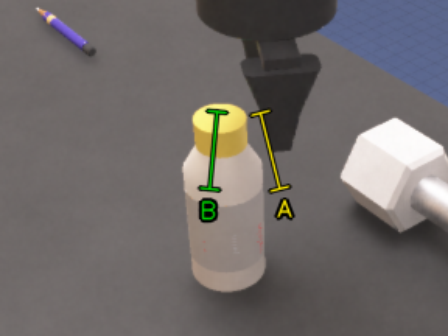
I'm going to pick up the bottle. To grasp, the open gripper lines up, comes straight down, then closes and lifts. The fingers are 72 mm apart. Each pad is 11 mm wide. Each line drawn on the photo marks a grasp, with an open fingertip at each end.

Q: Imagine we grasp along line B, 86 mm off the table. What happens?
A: It's held firmly, and lifts cleanly.
